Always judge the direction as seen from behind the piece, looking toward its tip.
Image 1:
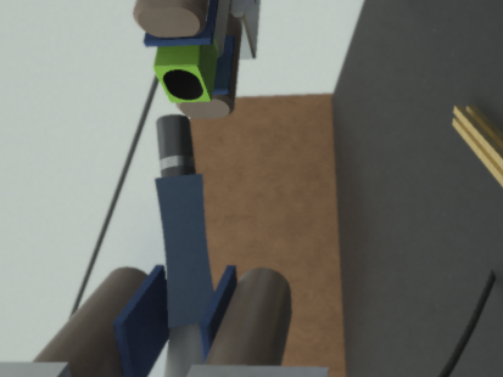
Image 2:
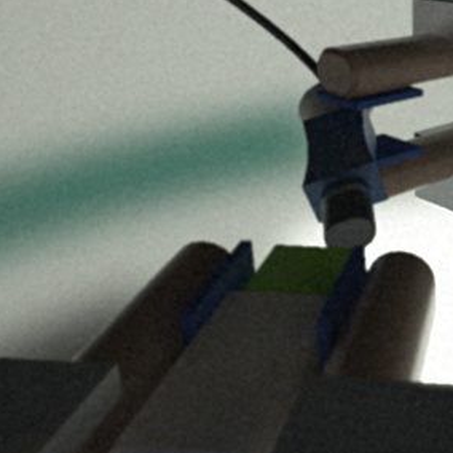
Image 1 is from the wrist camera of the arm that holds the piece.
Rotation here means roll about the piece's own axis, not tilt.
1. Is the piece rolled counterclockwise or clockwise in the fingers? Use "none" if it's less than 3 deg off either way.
clockwise
